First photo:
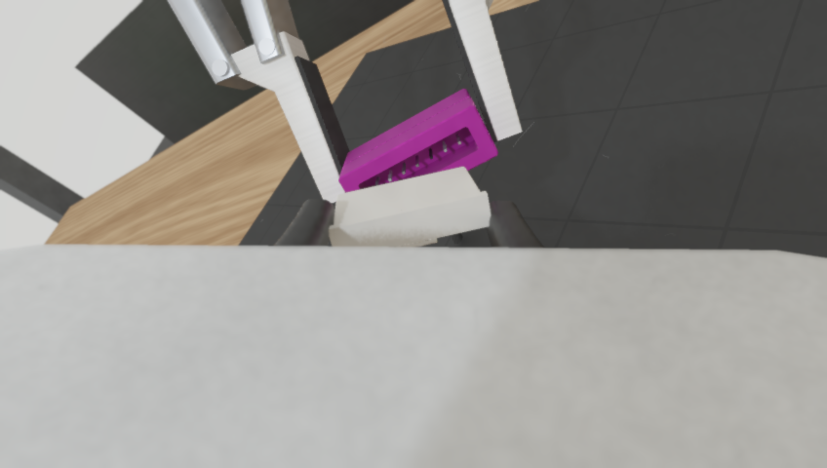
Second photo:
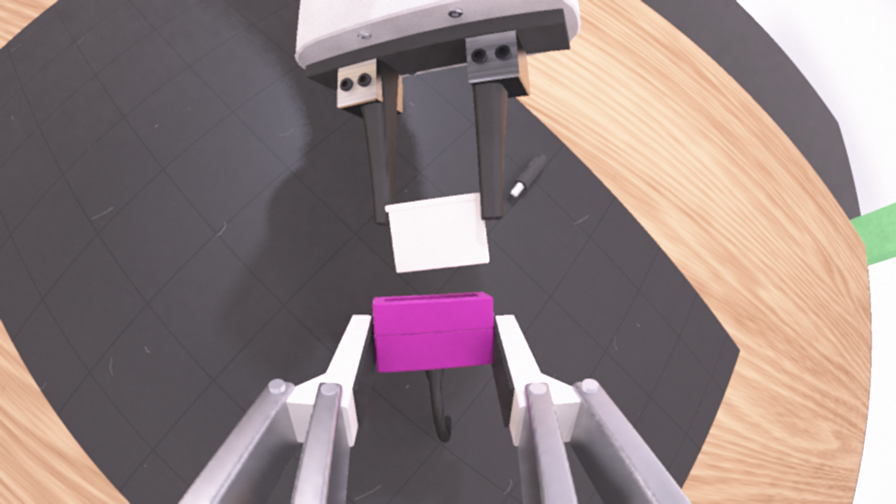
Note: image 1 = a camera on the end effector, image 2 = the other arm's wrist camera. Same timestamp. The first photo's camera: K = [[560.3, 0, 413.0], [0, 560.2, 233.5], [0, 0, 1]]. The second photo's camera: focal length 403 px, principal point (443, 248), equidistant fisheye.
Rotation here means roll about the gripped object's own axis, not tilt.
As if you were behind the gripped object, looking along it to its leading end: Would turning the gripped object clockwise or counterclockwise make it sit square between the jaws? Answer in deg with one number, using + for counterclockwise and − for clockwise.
-12.3
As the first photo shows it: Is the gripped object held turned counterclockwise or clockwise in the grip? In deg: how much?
12.3° counterclockwise
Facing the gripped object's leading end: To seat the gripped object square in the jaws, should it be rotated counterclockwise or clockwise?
Counterclockwise
